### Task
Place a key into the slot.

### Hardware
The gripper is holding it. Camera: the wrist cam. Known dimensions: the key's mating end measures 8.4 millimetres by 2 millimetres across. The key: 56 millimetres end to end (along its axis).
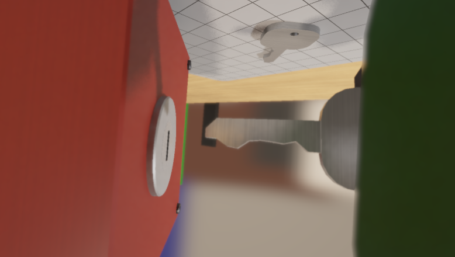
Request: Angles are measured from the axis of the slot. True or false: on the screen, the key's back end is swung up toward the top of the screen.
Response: True
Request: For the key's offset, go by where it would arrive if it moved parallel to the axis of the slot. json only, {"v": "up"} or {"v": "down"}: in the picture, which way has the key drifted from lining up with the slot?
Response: {"v": "up"}
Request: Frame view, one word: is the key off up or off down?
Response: up
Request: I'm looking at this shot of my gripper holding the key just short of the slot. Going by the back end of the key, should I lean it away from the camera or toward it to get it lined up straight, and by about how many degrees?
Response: Away from the camera, 12°
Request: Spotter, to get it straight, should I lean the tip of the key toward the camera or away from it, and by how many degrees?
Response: Toward the camera, 12°
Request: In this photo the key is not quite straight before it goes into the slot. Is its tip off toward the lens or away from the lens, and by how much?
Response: Away from the lens, 12°
